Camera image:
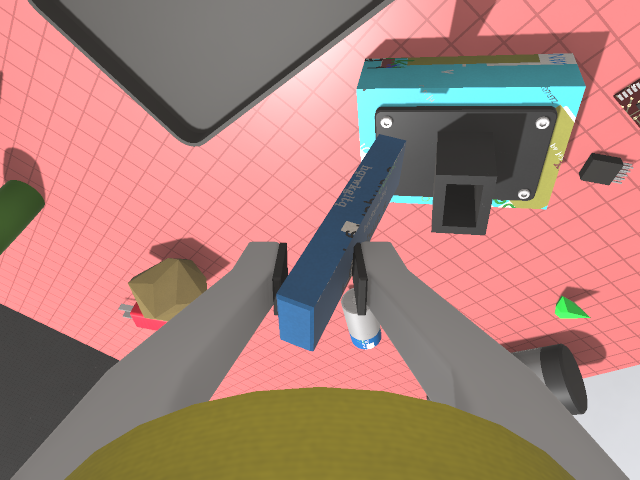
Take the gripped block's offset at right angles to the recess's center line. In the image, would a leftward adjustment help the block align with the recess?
No

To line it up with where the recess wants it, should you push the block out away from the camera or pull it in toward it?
Push out

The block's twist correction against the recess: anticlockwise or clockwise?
The twist correction is anticlockwise.

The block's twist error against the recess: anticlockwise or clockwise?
The twist error is clockwise.

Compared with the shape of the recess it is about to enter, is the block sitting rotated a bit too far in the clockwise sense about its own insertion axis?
Yes

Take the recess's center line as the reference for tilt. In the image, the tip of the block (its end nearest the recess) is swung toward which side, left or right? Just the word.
right

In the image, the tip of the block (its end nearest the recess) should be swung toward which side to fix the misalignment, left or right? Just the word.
left

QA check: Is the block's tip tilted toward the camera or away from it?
The tip is tilted 4° away from the camera.

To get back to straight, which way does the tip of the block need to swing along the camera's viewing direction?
Toward the camera
